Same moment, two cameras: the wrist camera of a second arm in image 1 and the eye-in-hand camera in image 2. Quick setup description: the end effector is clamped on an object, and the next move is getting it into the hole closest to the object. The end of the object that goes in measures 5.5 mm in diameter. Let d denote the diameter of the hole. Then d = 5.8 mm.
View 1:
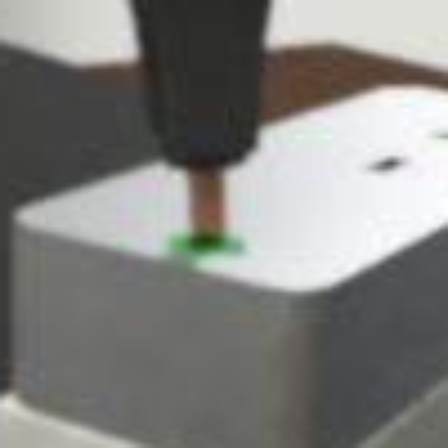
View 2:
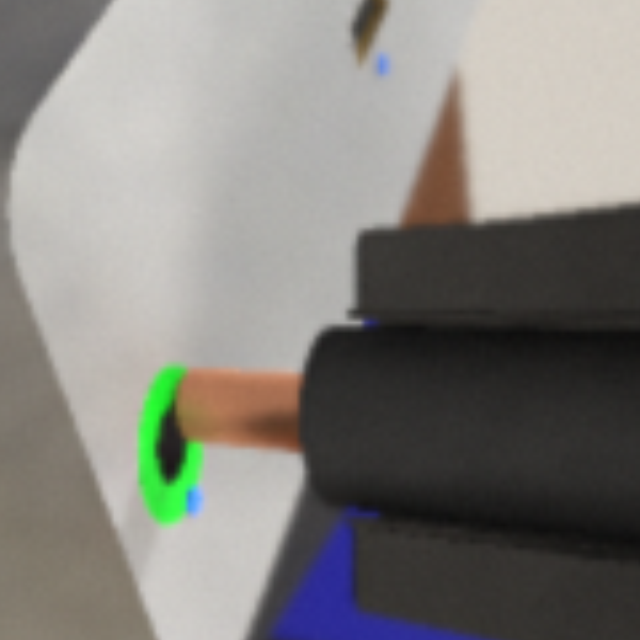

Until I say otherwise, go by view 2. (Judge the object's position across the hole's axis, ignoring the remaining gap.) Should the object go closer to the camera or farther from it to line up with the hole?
Closer
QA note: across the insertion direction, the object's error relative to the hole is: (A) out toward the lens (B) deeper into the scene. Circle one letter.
B
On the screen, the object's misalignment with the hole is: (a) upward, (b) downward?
(a) upward
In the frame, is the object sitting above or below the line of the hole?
Above
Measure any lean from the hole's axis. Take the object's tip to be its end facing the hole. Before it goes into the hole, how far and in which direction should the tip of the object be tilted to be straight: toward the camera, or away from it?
5° toward the camera
